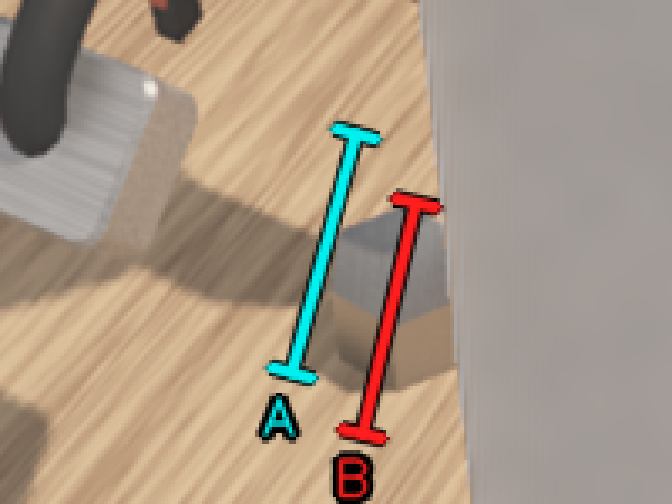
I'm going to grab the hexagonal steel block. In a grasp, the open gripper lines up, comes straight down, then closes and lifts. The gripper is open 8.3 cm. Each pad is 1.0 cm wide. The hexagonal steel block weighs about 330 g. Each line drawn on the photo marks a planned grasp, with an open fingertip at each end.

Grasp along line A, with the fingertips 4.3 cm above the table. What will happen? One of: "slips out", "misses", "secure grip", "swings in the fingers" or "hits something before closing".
misses
